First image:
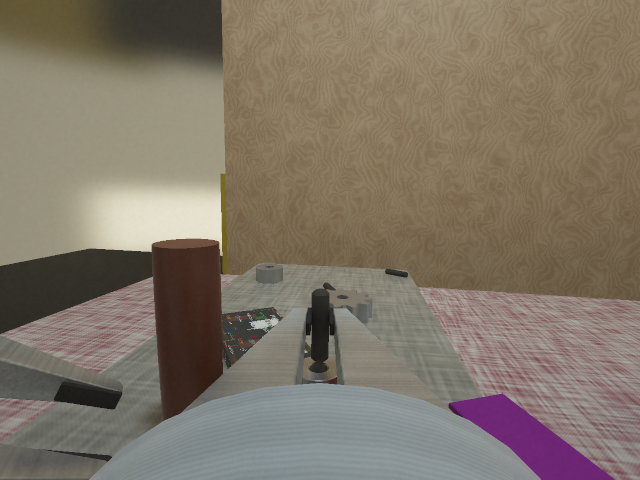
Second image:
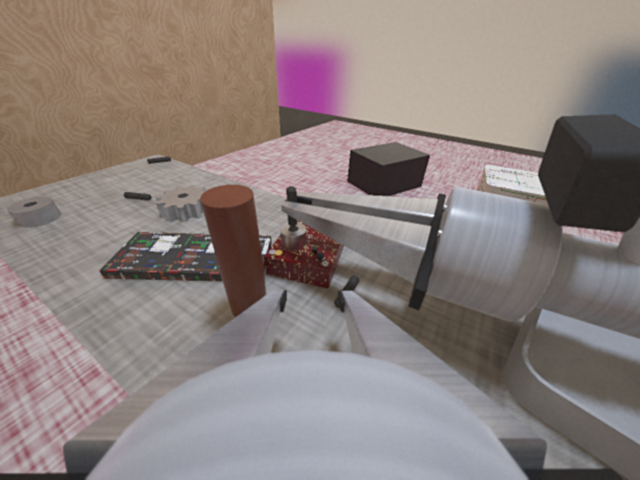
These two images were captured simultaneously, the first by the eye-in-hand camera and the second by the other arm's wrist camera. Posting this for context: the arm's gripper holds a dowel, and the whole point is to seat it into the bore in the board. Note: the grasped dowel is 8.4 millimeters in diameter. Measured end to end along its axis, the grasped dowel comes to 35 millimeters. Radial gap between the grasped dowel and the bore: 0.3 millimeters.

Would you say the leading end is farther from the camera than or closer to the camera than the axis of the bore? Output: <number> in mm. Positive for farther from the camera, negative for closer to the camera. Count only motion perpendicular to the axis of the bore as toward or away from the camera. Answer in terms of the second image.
0.7
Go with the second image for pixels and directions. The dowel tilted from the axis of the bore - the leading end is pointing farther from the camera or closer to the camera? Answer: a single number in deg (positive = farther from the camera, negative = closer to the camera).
1
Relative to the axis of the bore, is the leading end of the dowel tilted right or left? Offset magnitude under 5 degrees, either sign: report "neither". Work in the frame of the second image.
neither
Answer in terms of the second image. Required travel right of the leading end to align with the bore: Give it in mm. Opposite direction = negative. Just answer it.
0.2
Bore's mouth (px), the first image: (318, 367)
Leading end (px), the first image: (319, 359)
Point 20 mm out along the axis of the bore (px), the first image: (319, 328)
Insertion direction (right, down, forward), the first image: [-0.03, 0.99, 0.16]
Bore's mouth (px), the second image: (293, 228)
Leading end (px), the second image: (292, 224)
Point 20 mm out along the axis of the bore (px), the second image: (292, 208)
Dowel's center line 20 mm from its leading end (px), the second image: (291, 204)
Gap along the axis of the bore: 3.5 mm
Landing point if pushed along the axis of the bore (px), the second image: (293, 228)
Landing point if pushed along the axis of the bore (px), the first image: (319, 366)
